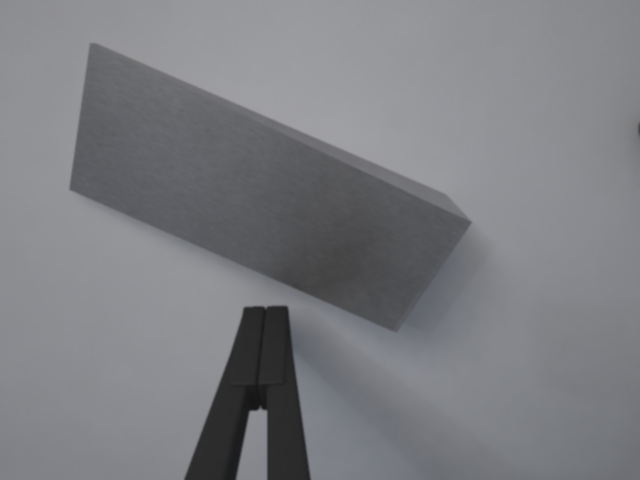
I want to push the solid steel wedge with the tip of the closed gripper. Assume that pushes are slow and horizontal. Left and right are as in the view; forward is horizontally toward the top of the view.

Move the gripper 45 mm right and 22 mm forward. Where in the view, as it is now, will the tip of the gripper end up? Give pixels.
(387, 267)

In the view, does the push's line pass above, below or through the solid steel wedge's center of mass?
Below it

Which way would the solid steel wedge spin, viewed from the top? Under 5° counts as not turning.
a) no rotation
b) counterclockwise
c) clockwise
b
